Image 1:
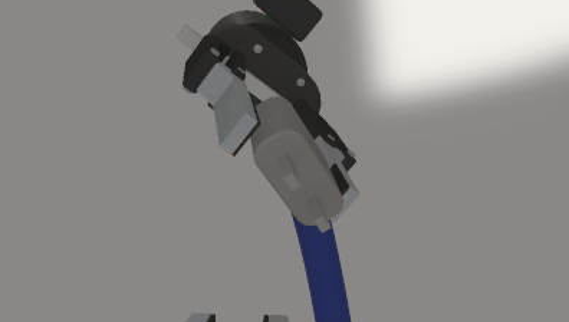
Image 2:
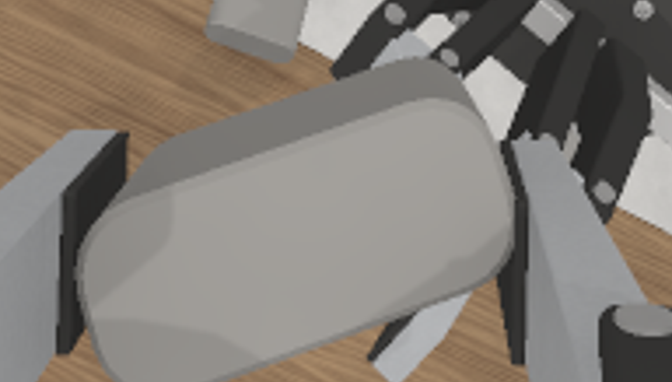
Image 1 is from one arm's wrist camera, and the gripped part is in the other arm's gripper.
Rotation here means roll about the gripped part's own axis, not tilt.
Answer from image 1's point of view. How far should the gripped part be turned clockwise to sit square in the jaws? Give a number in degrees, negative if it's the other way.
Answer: -20

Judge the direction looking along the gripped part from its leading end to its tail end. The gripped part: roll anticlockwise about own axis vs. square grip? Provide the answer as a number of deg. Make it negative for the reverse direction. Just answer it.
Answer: -20
